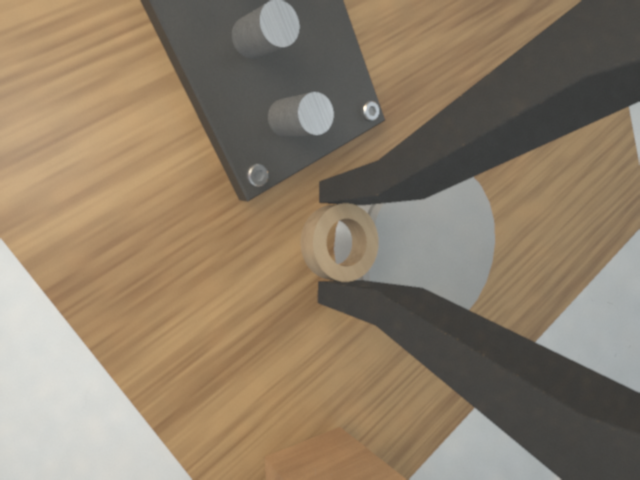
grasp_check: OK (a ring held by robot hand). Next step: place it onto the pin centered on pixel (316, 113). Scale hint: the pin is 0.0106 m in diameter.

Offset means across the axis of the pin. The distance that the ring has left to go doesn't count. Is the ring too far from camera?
Yes

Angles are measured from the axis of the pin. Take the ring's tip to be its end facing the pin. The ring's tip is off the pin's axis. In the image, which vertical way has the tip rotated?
Down

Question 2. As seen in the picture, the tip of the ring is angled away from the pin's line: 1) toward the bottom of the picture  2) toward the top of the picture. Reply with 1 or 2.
1

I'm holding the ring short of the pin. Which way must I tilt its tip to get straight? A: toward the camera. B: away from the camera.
A

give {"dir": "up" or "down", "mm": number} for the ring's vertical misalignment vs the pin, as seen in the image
{"dir": "down", "mm": 32.9}
